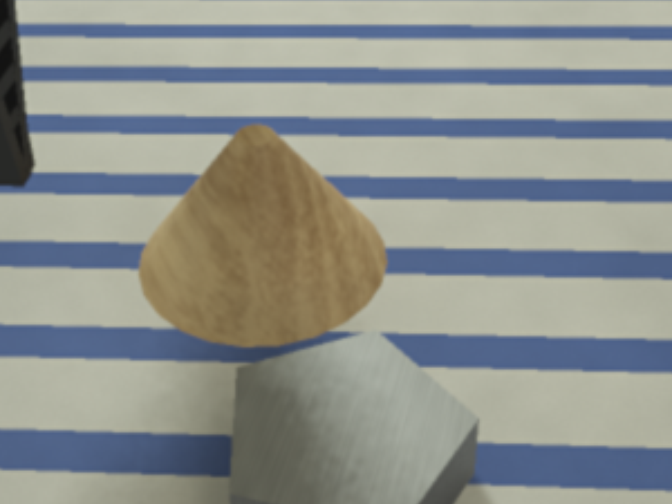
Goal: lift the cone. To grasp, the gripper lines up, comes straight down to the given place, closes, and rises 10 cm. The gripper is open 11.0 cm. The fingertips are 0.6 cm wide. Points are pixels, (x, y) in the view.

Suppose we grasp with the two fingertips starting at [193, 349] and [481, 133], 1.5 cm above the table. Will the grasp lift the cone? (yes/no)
no
